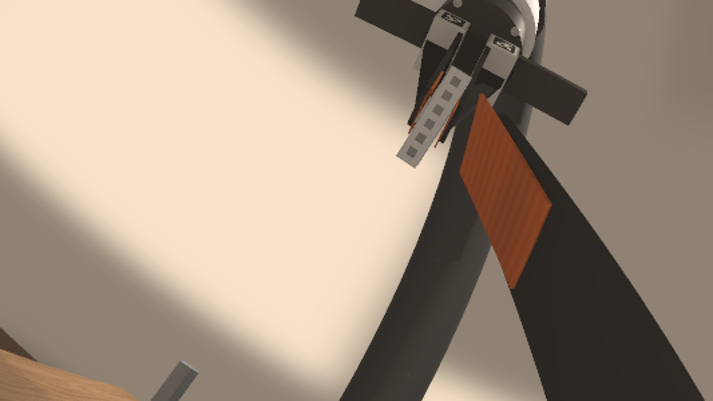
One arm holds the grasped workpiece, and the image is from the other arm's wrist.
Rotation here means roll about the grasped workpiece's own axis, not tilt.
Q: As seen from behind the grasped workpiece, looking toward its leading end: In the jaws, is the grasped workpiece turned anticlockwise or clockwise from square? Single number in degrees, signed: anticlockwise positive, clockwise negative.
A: 5
